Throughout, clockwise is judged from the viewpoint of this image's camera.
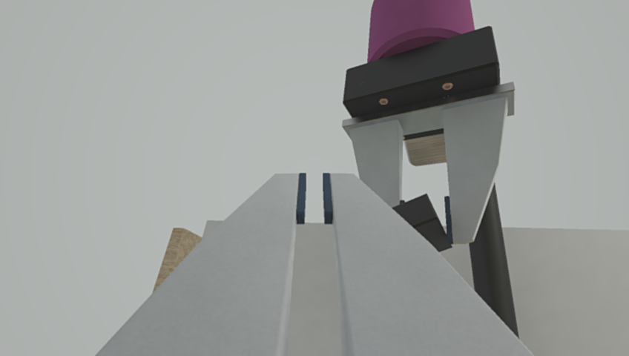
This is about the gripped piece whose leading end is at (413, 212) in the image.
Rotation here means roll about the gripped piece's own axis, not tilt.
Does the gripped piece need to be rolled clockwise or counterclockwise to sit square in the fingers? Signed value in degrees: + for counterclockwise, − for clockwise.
-20
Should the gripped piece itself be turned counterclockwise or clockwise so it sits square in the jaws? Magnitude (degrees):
Clockwise, 20°
